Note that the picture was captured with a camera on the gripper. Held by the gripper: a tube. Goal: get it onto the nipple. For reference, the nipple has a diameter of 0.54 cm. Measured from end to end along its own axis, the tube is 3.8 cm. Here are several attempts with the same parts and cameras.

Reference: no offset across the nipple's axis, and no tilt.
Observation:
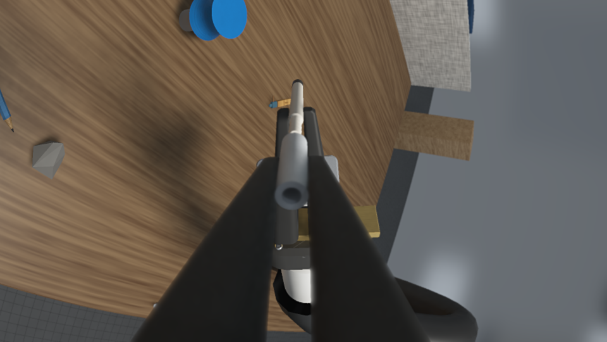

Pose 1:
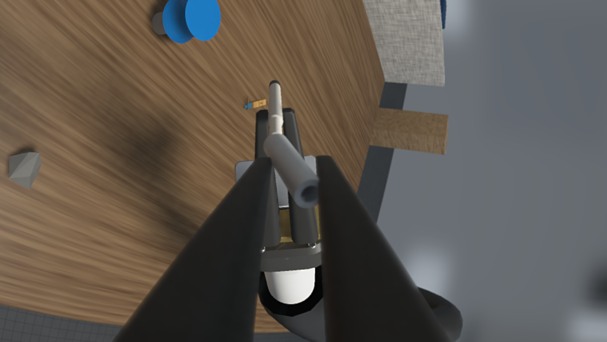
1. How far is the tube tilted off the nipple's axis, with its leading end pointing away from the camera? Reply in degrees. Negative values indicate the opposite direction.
0

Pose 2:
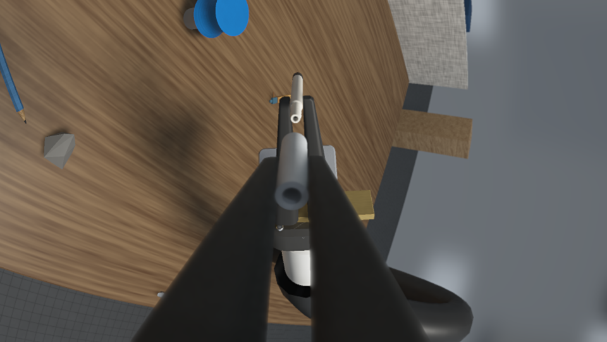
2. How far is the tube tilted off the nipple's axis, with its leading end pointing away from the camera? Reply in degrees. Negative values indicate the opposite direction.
0

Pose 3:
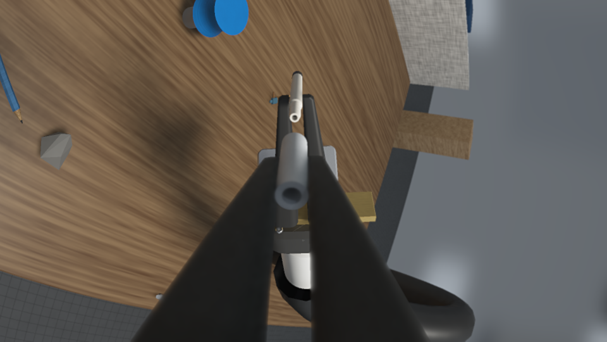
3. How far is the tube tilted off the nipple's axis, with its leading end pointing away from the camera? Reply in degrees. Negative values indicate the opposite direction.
0

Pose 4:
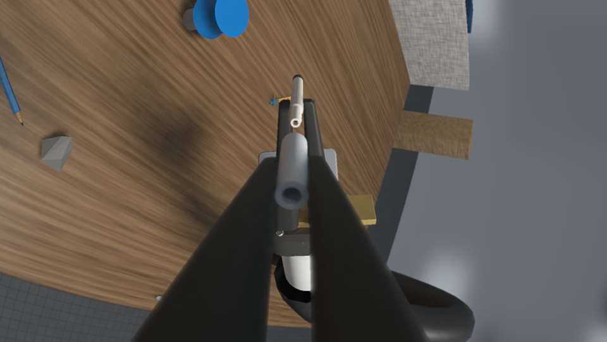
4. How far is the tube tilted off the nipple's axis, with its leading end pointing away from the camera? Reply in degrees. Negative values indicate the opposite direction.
0
